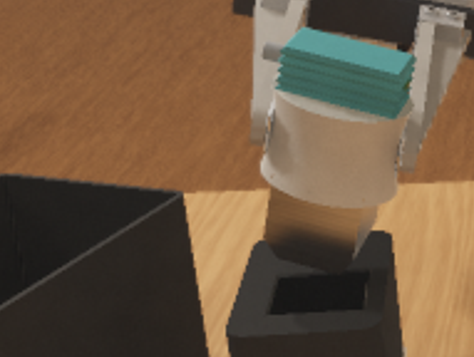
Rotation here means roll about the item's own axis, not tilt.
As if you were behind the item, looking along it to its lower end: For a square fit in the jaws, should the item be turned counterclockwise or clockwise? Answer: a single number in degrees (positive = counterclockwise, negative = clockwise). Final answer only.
10
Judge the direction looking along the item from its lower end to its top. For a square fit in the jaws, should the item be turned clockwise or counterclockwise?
clockwise
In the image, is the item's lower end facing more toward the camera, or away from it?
away
